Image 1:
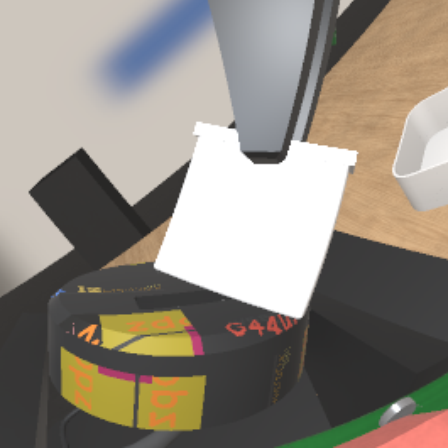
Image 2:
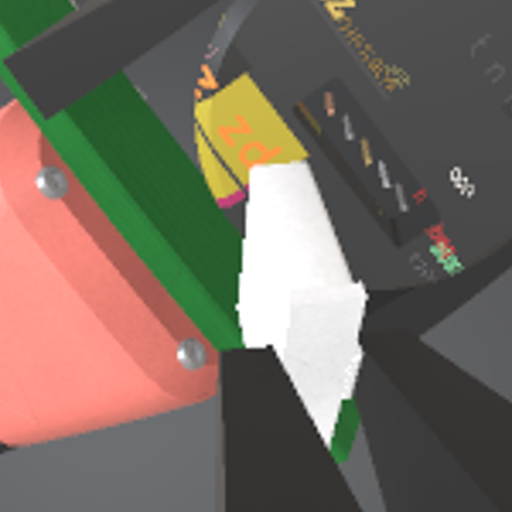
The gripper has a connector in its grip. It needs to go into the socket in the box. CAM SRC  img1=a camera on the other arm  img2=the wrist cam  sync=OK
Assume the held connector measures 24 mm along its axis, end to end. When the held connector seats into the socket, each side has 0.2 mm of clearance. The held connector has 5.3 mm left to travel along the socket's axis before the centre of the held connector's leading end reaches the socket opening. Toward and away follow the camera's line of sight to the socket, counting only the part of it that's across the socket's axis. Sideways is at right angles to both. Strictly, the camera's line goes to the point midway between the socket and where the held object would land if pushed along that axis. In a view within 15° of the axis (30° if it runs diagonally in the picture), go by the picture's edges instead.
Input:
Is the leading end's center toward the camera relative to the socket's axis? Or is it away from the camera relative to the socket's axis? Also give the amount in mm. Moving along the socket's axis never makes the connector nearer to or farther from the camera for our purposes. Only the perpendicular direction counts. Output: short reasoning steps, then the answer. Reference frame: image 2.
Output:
Image 2: leading end at (271, 240), socket at (369, 165)
Image 1: leading end at (228, 292), socket at (203, 296)
Let g be the gap along the axis, d the offset away from image 2's camera, and s the offset to the right in image 2
s ≈ -12.3 mm
In image 2 it looks 6.5 mm out along the axis: 0.36 g + 0.92 d + 0.14 s = 6.5
In image 1 it looks 0.4 mm out along the axis: 0.94 g - 0.08 d + 0.33 s = 0.4
Solving: g = 5.3 mm, d = 6.9 mm
Final answer: away, 6.9 mm
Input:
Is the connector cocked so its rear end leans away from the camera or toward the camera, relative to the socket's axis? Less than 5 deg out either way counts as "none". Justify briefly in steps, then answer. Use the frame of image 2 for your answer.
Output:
If it were straight, the connector would be seen about 26° from end-on
It's seen about 43° from end-on
Its rear end leans 43 - 26 = 17° away from the camera, so its leading end points toward the camera
Final answer: away
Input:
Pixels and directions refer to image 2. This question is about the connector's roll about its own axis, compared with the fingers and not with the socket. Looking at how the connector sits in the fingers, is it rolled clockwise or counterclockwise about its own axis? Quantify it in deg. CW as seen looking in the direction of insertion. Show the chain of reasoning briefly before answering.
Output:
Across its leading end, its midline runs from (243, 242) to (298, 237)
Square in the fingers, that would run from (243, 242) to (298, 237)
So it's rolled about 0°
Final answer: 0 deg
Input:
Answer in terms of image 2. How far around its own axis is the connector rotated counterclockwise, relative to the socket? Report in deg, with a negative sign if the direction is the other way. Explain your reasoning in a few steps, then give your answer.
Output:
Across its leading end, its midline runs from (243, 242) to (298, 237)
Matched to the socket, that would run from (248, 254) to (294, 225)
So it's rolled about 38° clockwise
Final answer: -38
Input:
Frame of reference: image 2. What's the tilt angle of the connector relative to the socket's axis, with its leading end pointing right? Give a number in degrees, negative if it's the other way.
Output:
-12
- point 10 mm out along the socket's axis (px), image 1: (204, 244)
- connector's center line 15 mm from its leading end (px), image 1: (261, 198)
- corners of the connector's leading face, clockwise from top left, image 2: (251, 164), (308, 159), (288, 304), (236, 309)
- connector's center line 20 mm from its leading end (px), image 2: (304, 359)
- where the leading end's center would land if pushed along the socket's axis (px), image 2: (273, 222)
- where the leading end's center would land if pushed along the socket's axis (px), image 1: (226, 324)
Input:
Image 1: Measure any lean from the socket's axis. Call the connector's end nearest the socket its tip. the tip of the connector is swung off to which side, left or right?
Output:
left
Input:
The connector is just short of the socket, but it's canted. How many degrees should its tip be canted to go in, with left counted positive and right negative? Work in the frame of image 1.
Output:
-19°
